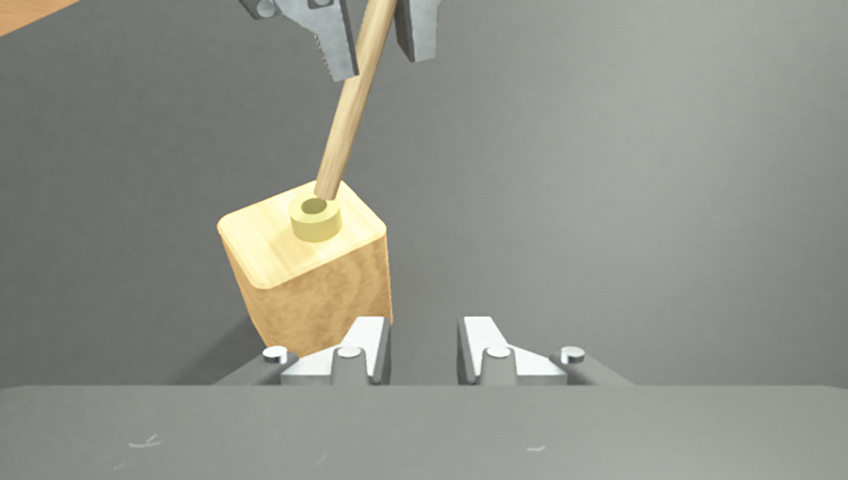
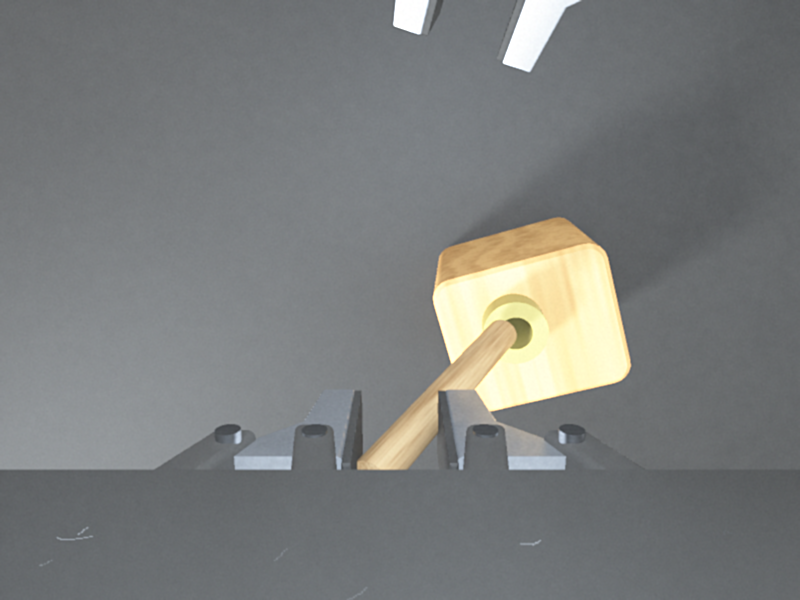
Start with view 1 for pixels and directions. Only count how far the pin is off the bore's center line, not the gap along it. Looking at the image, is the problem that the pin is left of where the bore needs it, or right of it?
It's right of it.
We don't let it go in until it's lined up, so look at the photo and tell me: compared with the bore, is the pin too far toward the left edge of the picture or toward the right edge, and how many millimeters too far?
Toward the right edge, 4 mm
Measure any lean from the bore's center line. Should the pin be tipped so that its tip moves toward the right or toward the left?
Its tip should move toward the right.
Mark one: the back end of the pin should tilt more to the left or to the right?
left
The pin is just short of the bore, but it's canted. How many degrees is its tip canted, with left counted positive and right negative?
+24°
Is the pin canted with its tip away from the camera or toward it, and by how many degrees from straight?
Tip toward the camera, 10°
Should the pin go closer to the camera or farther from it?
Farther
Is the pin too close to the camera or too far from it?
Too close
